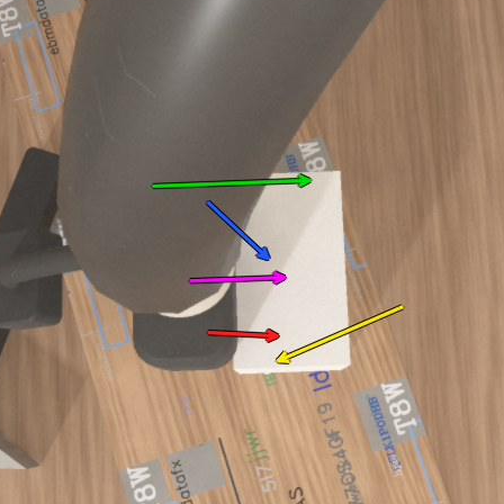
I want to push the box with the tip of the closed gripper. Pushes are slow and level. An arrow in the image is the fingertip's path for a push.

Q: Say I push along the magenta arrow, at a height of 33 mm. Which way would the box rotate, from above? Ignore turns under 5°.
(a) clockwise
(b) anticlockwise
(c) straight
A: c
